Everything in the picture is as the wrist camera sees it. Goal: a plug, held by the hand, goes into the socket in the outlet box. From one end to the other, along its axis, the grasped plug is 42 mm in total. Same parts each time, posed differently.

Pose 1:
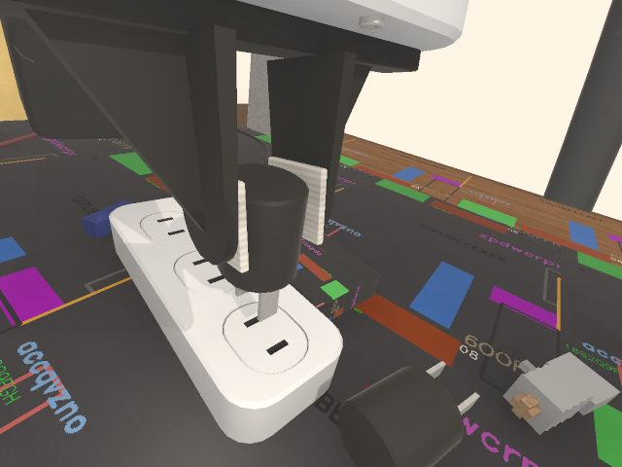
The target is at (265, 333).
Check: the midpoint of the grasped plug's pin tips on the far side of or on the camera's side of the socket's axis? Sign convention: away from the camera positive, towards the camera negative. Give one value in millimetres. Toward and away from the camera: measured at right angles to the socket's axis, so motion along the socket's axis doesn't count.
4.9
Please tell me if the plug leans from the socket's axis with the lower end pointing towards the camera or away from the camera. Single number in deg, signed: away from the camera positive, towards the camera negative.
2
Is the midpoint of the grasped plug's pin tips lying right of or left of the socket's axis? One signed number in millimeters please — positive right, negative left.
-4.2
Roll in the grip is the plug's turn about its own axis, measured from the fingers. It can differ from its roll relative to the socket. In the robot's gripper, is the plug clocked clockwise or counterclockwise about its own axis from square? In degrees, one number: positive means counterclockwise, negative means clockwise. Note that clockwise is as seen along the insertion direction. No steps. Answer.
0

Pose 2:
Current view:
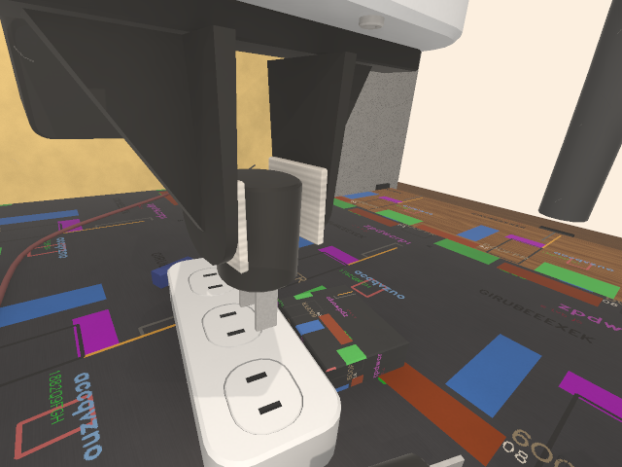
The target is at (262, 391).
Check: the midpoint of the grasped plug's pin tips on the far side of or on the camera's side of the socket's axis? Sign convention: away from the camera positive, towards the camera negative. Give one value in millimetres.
4.4
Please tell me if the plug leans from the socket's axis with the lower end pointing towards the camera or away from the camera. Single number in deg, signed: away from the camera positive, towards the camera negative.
0
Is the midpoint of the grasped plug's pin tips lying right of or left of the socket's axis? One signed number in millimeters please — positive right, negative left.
-2.0
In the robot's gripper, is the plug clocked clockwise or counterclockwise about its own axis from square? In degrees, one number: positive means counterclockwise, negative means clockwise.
-12

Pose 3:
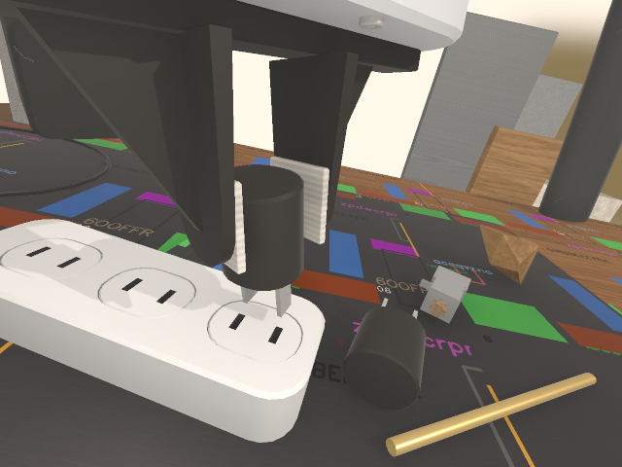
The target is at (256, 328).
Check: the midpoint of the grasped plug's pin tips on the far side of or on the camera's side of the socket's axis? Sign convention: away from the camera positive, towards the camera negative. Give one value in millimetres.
6.8
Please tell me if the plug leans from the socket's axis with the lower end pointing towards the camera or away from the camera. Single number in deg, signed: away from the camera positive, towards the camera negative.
8
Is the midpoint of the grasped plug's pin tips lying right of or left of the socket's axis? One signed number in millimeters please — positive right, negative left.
2.1
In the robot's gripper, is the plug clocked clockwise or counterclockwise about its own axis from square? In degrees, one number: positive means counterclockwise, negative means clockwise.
21

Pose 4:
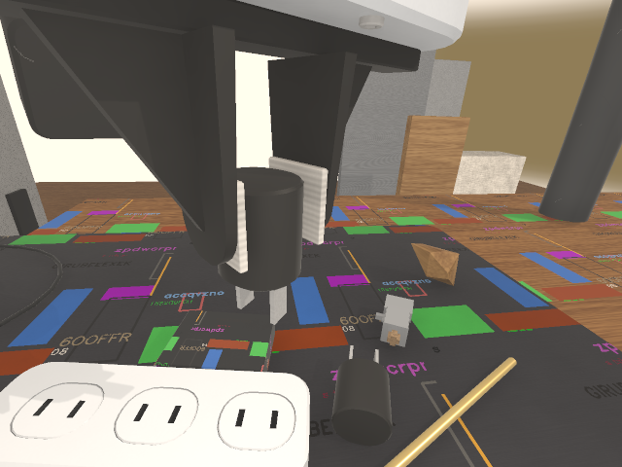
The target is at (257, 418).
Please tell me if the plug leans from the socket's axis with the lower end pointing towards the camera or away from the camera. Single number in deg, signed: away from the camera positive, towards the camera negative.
4
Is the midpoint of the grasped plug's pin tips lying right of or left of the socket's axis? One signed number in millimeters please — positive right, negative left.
2.8
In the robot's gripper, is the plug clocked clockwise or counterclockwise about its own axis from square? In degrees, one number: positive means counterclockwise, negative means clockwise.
17

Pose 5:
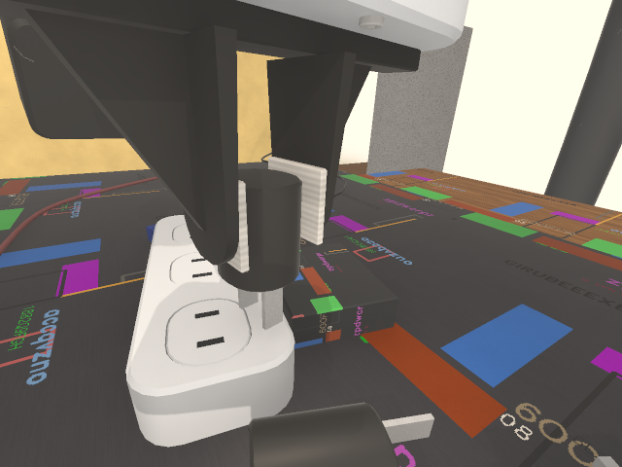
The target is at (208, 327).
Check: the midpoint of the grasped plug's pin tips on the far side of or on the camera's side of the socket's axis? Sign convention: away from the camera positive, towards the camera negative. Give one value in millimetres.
1.7
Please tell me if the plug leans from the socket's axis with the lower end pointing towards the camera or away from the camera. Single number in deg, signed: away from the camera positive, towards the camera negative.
0
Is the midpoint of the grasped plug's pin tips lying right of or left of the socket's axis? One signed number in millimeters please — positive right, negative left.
15.2
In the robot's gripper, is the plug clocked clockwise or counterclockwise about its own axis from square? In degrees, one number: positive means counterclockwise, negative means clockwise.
0

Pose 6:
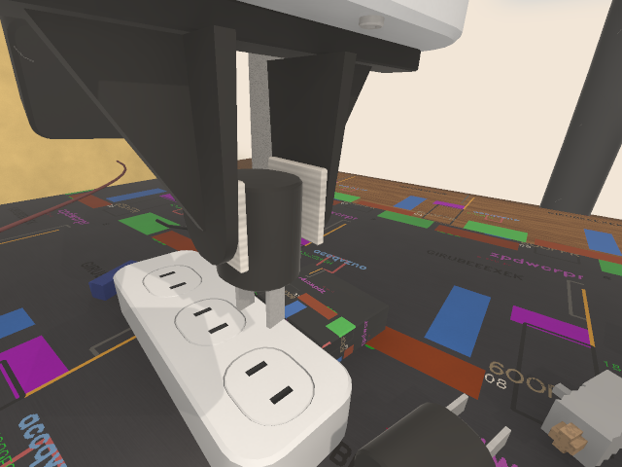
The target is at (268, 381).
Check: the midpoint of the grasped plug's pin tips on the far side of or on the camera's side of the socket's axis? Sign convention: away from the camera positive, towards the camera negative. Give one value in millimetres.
9.3
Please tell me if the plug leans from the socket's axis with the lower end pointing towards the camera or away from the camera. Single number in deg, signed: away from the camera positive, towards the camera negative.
0
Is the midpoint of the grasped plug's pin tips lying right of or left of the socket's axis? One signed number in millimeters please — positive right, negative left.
-2.0
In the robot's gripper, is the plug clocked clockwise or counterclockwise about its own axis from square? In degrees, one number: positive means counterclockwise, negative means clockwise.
10

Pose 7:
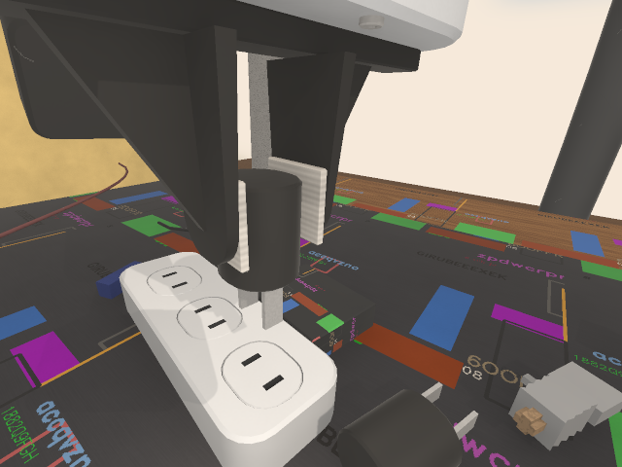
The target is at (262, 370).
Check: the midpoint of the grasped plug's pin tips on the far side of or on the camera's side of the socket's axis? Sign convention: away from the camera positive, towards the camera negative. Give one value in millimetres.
0.0
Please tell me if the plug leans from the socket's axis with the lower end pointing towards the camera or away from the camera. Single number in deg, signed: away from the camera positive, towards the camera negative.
0
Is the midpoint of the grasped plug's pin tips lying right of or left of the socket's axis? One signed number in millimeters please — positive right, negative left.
0.0
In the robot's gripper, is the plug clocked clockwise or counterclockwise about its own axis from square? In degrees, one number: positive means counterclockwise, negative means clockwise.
0

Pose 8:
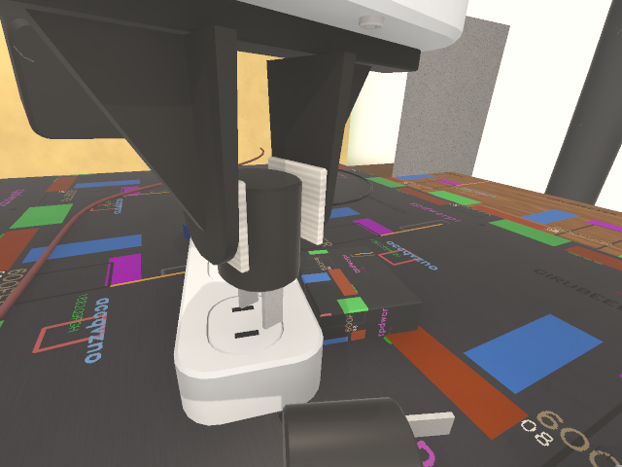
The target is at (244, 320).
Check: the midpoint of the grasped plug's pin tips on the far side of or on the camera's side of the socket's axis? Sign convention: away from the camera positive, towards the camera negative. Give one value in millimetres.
-2.9
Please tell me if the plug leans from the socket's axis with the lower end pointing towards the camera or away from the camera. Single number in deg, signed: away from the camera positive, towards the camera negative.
0
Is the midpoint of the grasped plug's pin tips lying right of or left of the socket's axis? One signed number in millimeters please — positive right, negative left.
4.9
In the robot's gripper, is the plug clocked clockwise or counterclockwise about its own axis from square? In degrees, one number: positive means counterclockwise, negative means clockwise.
0
